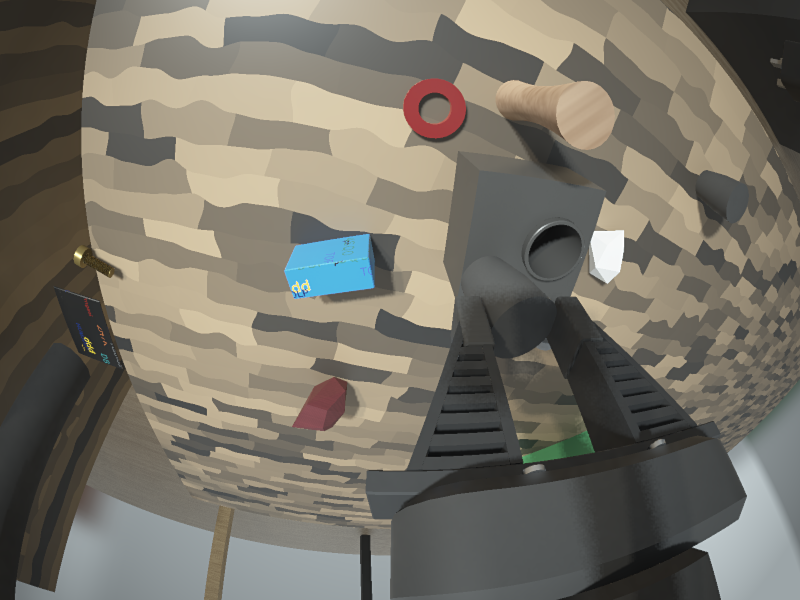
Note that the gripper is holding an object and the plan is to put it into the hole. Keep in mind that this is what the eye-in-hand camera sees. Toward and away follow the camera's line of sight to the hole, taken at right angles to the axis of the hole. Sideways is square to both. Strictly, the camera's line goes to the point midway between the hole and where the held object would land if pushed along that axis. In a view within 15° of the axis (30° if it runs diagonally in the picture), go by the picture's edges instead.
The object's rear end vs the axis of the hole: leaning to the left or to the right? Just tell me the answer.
Right

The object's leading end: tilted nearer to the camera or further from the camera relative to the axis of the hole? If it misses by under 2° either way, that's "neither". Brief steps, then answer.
Leading end at (484, 278)
30 mm back along its center line: (517, 320)
If it were straight, that would be at (504, 321)
The difference has a component of 7.0 px further from the camera
At about 1.86 px/mm, that's 7.0 / 1.86 = 3.8 mm
Its rear end leans asin(3.8 / 30) = 7° that way, so its leading end points nearer to the camera
Answer: Nearer
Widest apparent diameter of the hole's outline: 59 px
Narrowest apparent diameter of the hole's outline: 47 px
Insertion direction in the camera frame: [-0.06, -0.59, 0.80]
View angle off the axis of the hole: 40°
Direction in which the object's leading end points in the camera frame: [-0.24, -0.59, 0.77]
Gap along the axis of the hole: 3.8 mm
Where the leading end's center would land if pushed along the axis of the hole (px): (482, 273)
